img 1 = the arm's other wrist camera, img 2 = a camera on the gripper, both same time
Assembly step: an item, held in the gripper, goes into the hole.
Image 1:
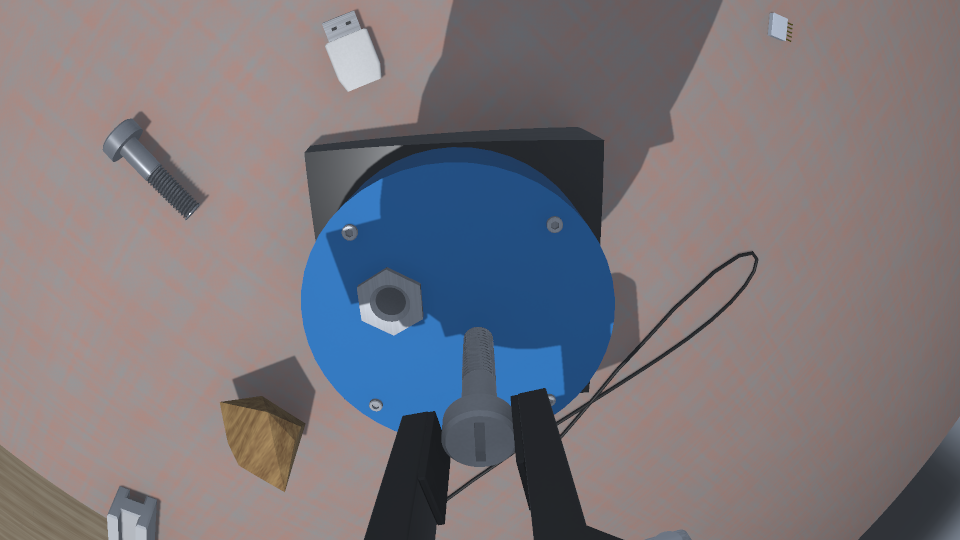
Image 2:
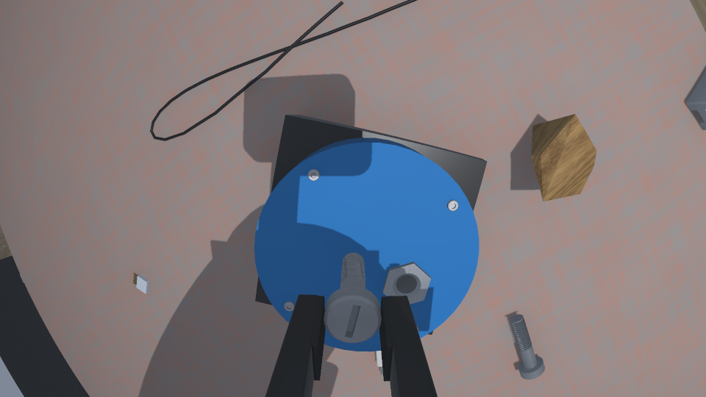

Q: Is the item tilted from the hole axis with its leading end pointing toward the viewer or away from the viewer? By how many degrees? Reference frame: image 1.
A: 0.0 degrees

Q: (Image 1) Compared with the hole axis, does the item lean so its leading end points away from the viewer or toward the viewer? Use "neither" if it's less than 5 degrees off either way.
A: neither

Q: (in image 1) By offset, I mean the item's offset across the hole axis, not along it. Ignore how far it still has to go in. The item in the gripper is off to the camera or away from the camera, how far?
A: Away from the camera, 4.1 mm.

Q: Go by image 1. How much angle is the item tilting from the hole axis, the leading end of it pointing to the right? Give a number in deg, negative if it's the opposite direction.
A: 0.0

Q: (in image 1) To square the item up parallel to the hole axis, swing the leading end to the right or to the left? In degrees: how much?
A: 0.0 degrees

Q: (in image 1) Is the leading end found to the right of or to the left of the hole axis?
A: Right

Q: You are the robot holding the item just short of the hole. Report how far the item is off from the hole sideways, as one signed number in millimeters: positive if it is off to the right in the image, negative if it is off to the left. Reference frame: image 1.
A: +30.8 mm
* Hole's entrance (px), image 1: (389, 303)
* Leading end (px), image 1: (478, 339)
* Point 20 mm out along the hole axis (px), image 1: (380, 332)
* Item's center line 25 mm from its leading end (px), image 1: (479, 382)
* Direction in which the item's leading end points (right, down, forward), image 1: [-0.01, -0.38, 0.93]
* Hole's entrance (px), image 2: (407, 285)
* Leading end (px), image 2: (353, 262)
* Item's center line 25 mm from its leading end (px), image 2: (353, 286)
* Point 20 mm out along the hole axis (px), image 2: (412, 305)
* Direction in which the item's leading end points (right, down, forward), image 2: [0.01, -0.23, 0.97]
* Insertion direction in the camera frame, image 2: [0.01, -0.23, 0.97]
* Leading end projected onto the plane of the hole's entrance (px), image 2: (353, 255)
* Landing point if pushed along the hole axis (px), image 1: (477, 327)

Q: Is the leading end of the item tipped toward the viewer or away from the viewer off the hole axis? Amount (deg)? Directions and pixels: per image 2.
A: 0.0 degrees
